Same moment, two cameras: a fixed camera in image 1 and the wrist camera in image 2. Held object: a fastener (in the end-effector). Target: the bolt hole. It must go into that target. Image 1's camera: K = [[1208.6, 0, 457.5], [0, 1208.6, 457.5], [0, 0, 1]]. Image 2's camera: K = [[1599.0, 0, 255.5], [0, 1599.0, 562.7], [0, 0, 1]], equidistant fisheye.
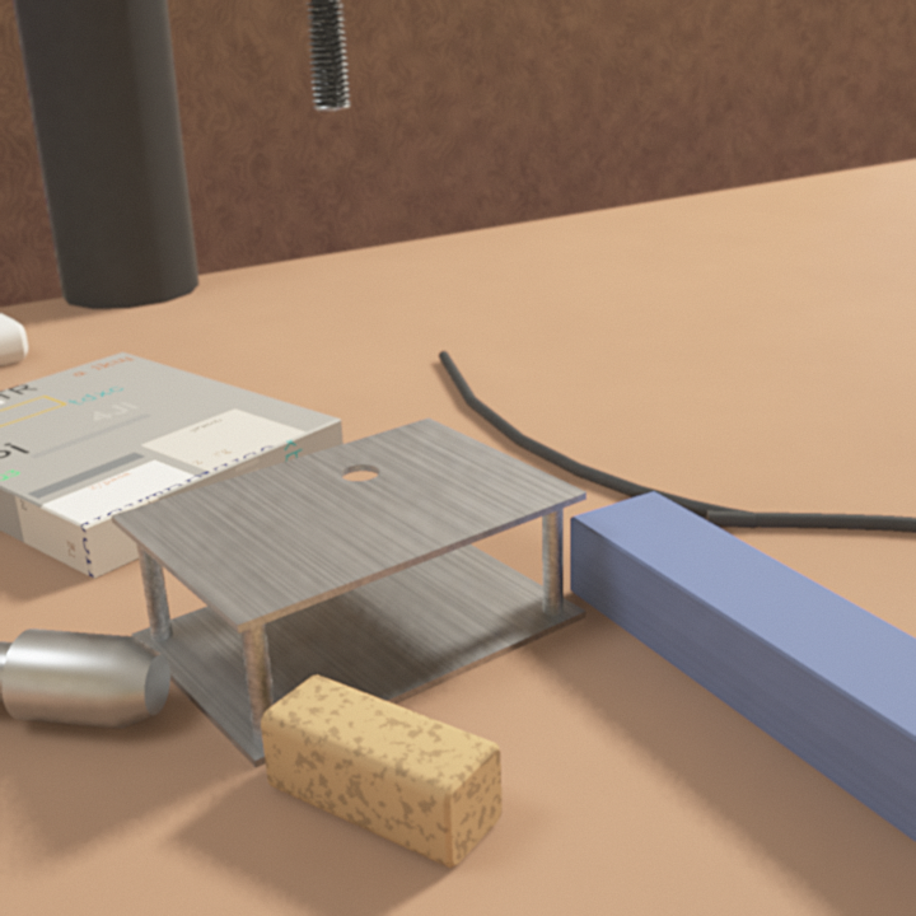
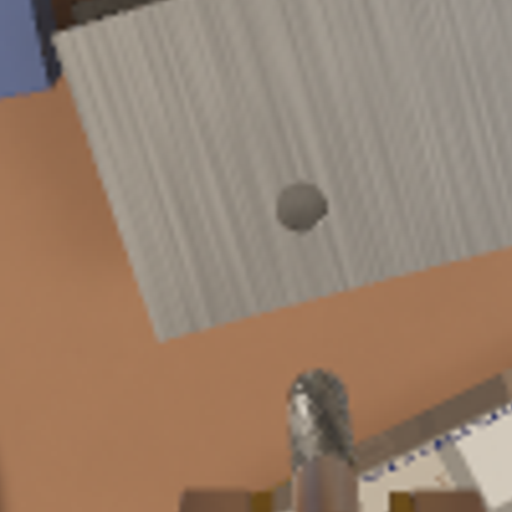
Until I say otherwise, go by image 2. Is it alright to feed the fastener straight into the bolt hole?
Yes. It's lined up and straight, so guide it straight in.
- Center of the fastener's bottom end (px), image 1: [332, 107]
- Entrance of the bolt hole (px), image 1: [359, 472]
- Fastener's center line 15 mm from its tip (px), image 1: [326, 32]
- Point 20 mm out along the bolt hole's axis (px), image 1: [354, 394]
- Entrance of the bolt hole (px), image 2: [301, 207]
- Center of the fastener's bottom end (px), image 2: [317, 395]
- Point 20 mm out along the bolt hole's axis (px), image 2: [304, 241]
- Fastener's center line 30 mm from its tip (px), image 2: [326, 498]
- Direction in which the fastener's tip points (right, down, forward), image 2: [0.00, -0.50, 0.87]
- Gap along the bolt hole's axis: 84.8 mm
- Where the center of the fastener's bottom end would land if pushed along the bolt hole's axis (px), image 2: [301, 208]
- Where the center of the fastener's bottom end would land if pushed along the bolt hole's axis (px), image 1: [359, 472]
